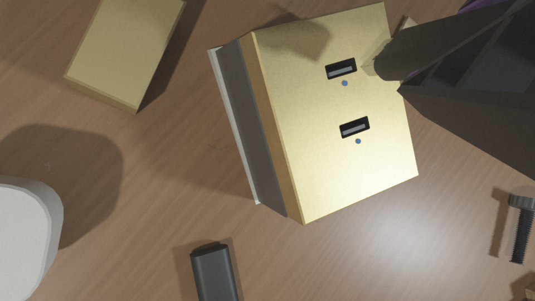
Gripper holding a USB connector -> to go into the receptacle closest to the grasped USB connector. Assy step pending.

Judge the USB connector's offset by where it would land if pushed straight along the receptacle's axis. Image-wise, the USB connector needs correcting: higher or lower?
Lower
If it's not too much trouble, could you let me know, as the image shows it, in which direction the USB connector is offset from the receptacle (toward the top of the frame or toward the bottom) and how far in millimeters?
Toward the top of the frame, 1 mm
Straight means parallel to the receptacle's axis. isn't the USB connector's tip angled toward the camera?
no
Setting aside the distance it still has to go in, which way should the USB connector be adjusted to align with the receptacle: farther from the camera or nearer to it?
Nearer
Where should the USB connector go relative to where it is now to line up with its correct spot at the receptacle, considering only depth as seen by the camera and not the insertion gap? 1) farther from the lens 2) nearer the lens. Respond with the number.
2
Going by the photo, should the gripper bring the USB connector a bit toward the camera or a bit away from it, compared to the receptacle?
A bit toward the camera, 5 mm.
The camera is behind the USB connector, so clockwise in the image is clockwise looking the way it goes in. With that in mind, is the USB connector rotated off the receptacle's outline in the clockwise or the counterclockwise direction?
It's rotated off in the counterclockwise direction.
